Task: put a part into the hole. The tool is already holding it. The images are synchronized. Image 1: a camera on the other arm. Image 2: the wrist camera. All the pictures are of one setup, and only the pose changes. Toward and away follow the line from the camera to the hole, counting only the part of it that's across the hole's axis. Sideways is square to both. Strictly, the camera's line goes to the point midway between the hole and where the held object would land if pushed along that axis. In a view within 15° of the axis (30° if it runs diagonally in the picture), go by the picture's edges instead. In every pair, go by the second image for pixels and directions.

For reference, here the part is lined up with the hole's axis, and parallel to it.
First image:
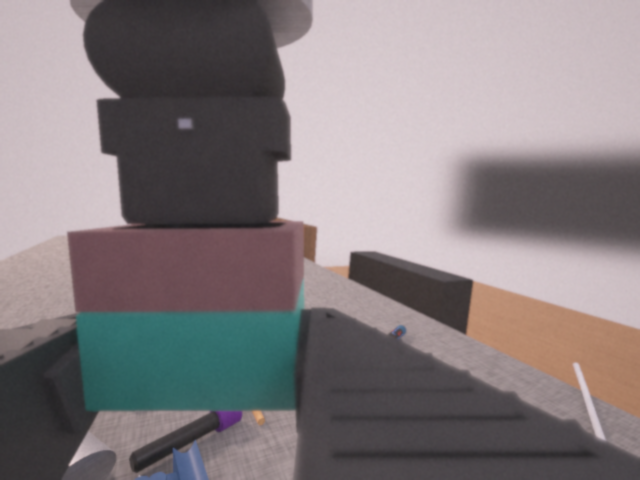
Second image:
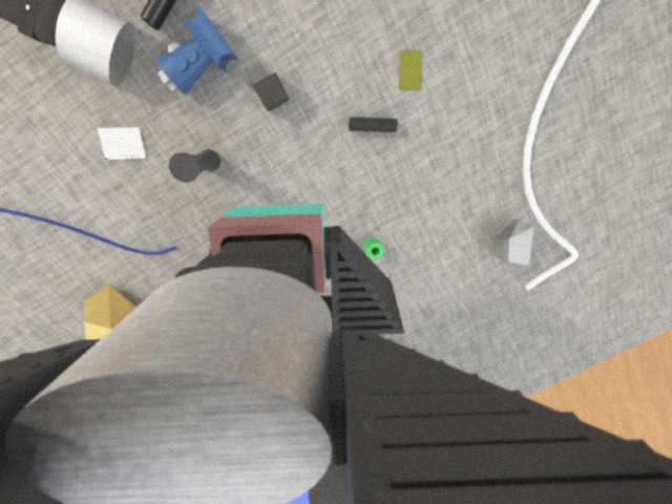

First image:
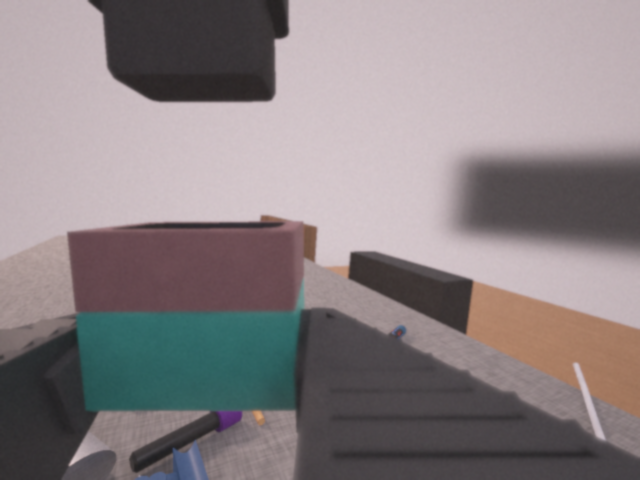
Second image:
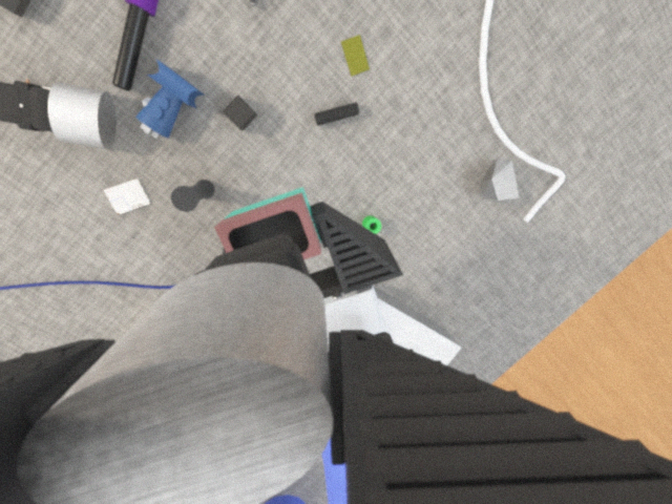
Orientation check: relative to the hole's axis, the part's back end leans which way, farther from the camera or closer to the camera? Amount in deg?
0°

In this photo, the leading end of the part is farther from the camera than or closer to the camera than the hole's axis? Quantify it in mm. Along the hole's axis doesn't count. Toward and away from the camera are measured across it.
0.4 mm farther
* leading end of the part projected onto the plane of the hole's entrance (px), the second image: [269, 242]
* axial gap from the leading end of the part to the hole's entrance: 27.6 mm

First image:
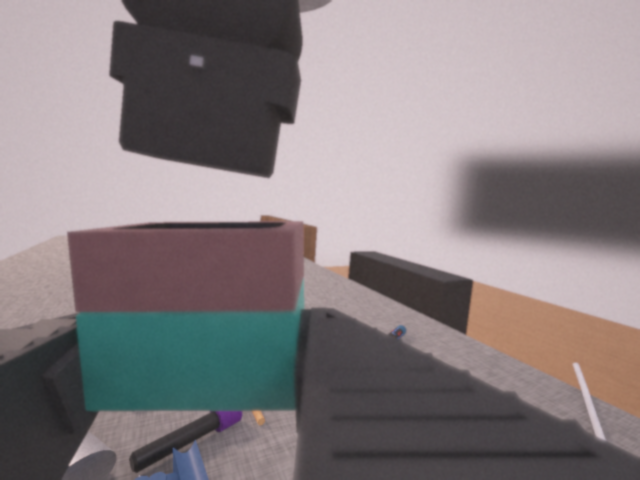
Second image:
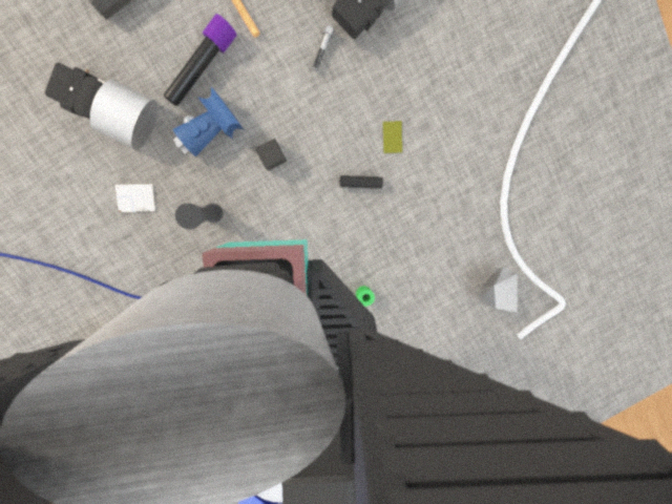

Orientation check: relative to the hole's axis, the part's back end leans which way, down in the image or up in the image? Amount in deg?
0°

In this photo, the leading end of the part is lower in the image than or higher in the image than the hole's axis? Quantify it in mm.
2.5 mm higher
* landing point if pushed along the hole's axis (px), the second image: [249, 278]
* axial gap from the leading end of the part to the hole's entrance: 12.8 mm

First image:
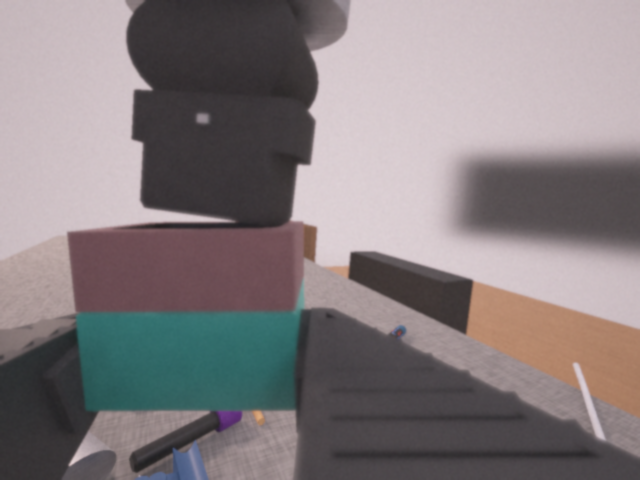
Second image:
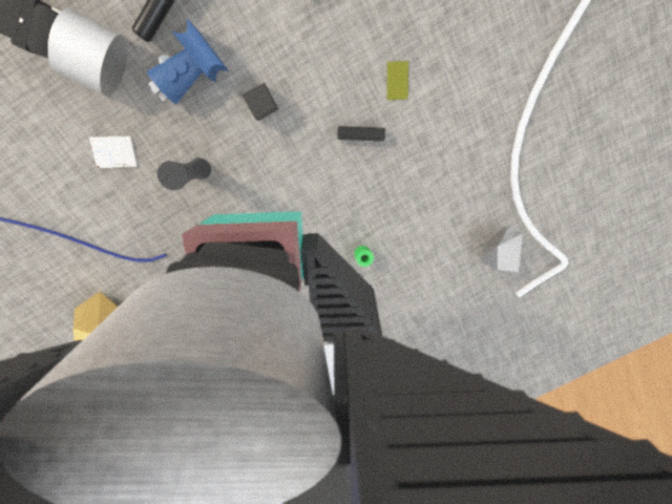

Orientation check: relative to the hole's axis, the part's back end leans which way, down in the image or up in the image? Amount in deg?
0°

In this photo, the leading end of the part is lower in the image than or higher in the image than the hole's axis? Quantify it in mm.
1.2 mm higher
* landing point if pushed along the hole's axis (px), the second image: [247, 264]
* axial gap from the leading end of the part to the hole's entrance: 2.0 mm

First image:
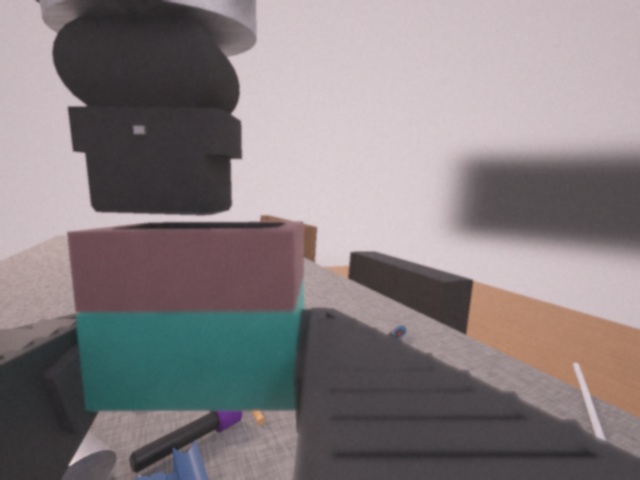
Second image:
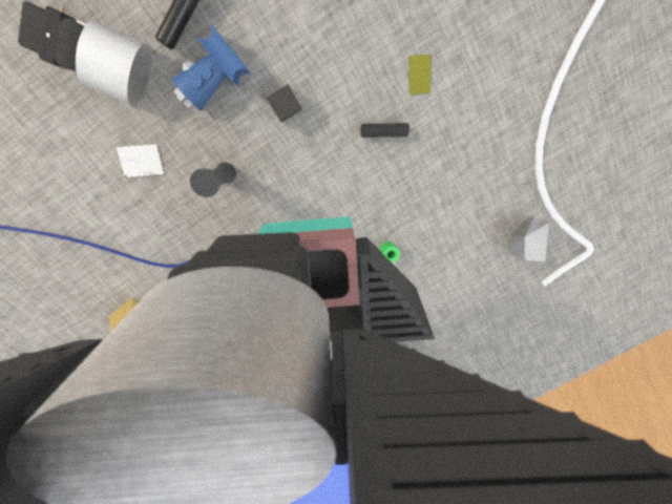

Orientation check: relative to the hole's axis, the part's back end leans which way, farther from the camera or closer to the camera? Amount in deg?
2° farther

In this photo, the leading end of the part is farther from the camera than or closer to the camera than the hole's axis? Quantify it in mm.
3.8 mm closer
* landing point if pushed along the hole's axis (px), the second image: [262, 251]
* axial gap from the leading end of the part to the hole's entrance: 2.8 mm

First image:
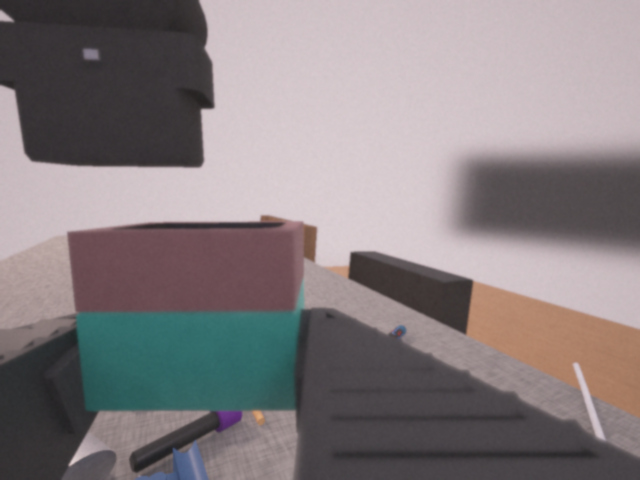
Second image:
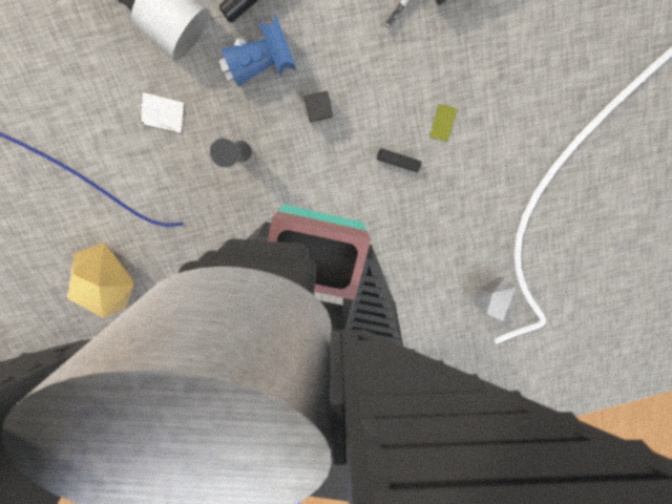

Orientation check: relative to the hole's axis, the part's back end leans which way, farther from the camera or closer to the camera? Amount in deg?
3° farther
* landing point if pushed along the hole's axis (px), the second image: [273, 251]
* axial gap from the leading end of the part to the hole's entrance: 12.8 mm
